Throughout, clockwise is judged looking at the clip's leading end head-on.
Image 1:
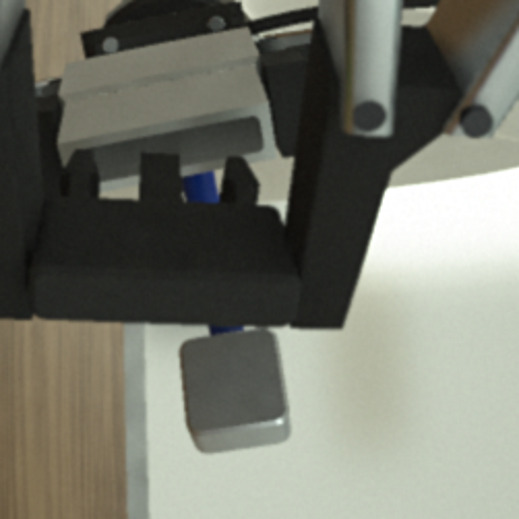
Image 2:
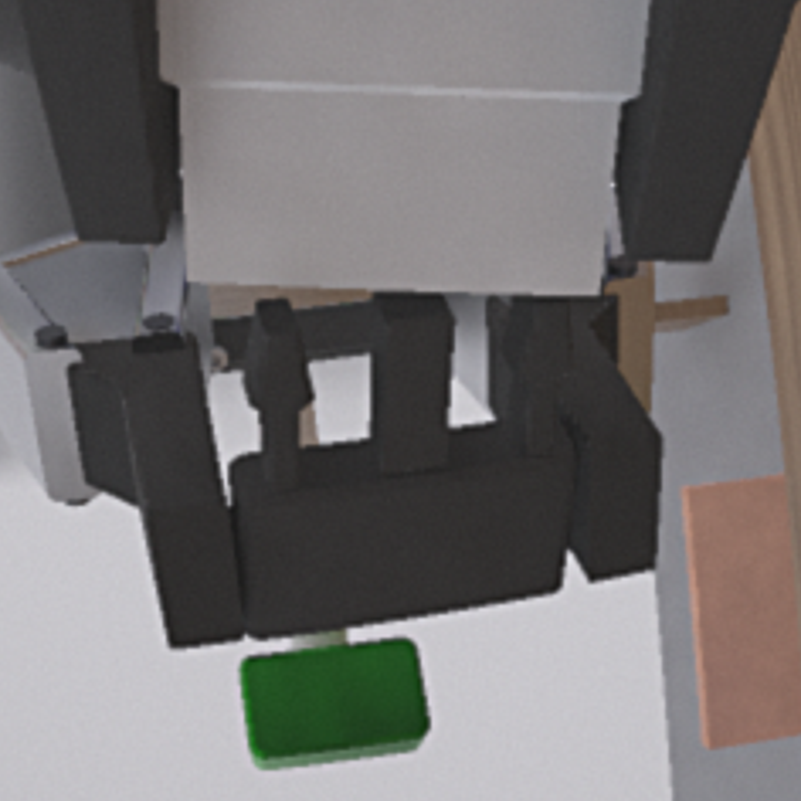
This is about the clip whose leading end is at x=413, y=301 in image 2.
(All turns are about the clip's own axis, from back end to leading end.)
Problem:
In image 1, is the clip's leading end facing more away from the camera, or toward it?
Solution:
Away
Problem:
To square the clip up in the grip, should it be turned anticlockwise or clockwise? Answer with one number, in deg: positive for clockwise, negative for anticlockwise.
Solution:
2
